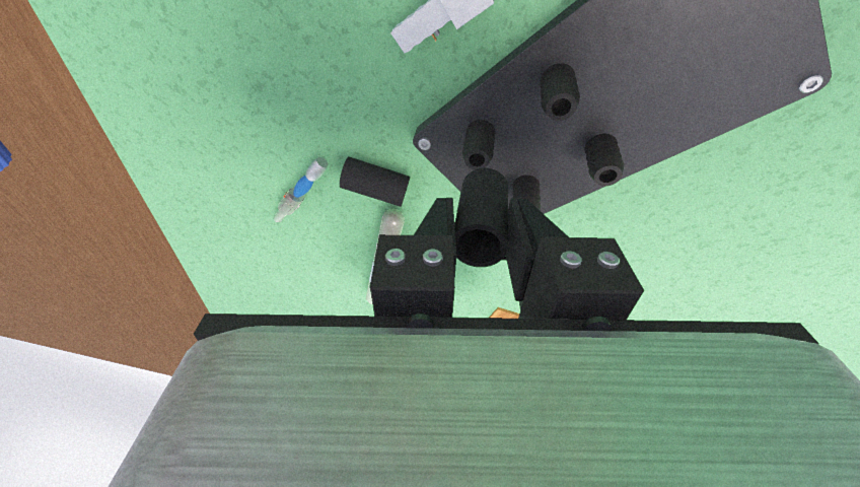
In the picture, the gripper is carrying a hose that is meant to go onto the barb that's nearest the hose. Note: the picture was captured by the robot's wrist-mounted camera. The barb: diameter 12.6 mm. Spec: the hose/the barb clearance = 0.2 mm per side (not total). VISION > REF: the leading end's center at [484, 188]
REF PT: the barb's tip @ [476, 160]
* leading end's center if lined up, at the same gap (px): [473, 187]
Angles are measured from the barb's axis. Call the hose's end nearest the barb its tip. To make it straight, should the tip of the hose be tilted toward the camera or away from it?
The tip should be tilted 9° toward the camera.
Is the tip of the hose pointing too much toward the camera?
No
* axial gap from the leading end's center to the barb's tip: 16.7 mm
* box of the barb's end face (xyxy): [464, 149, 489, 170]
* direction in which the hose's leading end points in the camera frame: [0.17, -0.64, 0.75]
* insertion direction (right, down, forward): [0.16, -0.75, 0.64]
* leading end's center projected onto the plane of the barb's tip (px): [487, 160]
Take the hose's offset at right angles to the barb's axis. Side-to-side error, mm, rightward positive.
4.2 mm
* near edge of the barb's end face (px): [477, 149]
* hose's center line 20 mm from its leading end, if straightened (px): [480, 227]
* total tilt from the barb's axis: 9°
